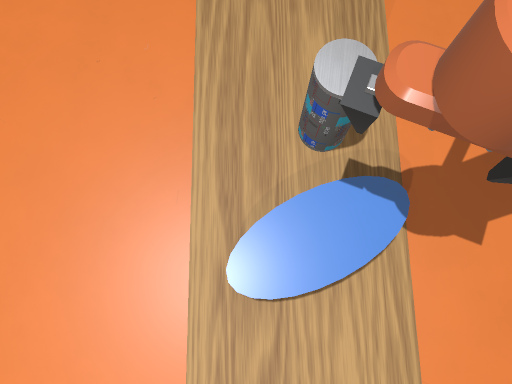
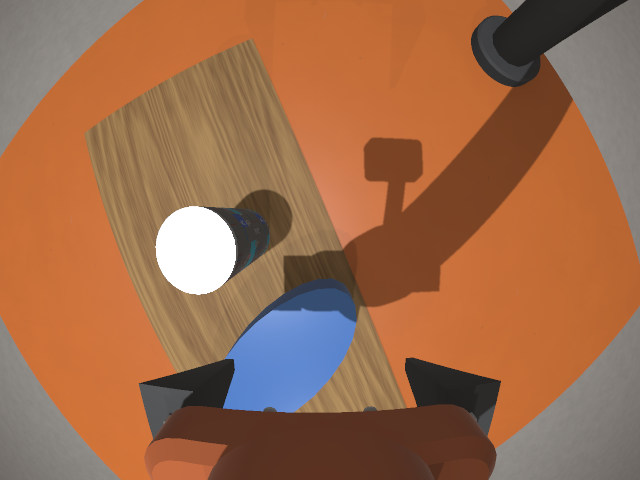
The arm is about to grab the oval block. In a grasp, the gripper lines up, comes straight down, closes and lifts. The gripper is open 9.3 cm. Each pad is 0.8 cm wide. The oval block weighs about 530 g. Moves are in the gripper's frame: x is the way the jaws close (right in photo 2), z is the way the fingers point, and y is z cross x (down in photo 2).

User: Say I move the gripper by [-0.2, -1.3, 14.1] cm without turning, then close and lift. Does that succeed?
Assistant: No
